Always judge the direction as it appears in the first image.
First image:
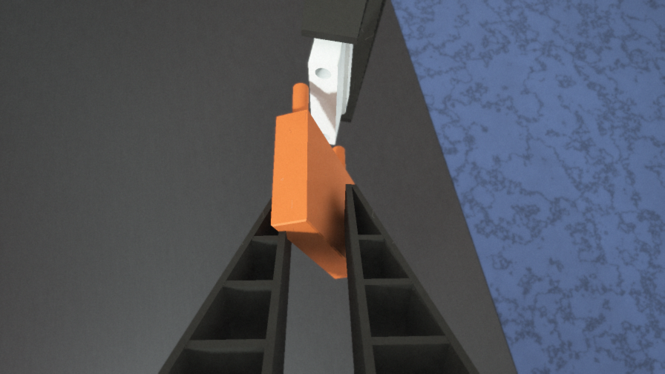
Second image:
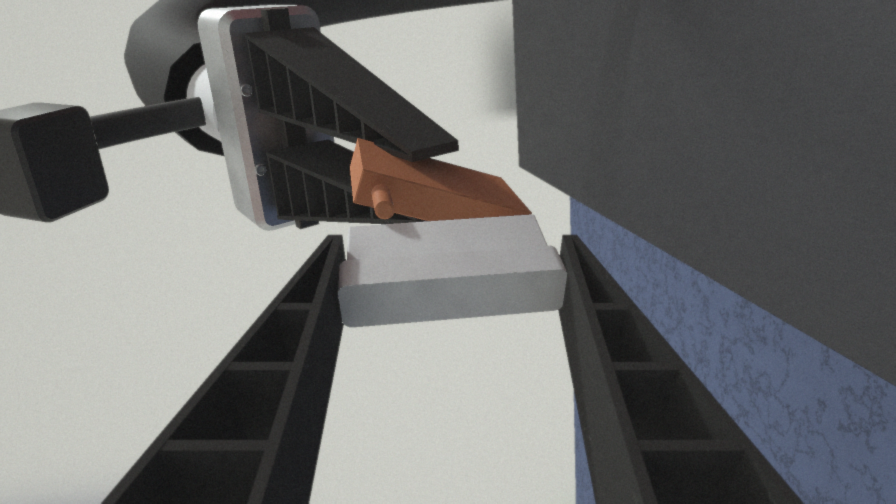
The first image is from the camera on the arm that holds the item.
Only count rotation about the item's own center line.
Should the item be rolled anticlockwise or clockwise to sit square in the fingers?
clockwise
